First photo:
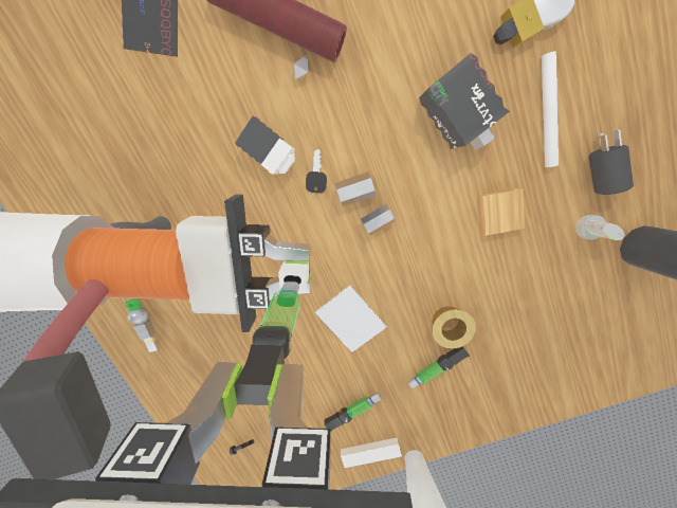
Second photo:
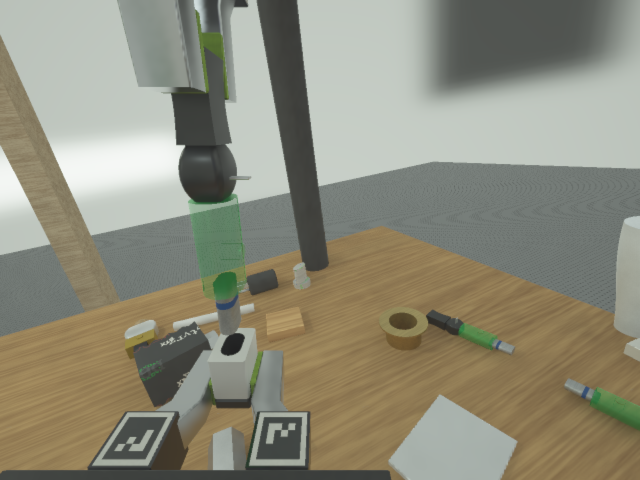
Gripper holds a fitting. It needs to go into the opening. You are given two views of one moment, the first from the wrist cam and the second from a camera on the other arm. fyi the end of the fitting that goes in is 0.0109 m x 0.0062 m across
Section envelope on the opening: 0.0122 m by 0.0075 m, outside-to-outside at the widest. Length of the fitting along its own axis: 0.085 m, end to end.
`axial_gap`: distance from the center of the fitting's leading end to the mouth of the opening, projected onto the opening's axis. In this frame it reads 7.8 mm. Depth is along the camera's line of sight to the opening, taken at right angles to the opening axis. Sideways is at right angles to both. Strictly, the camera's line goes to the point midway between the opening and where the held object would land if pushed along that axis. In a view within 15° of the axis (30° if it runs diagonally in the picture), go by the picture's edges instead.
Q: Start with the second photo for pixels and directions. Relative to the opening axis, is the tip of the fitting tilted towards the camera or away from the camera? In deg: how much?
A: 0 deg
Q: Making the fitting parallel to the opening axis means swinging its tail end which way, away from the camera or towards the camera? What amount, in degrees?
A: 0 deg
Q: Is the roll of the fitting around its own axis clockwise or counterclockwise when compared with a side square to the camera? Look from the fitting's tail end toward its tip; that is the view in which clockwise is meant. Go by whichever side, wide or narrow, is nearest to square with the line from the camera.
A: clockwise
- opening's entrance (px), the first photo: [292, 280]
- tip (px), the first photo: [291, 286]
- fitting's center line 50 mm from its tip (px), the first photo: [274, 335]
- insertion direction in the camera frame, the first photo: [0.02, -0.39, 0.92]
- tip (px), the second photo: [231, 325]
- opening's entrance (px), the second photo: [233, 343]
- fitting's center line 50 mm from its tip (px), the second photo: [212, 190]
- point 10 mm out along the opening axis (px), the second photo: [230, 321]
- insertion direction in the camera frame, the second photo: [0.00, 0.93, 0.36]
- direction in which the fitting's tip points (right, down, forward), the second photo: [0.00, 0.93, 0.36]
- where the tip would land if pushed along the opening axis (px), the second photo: [233, 342]
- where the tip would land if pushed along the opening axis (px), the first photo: [293, 280]
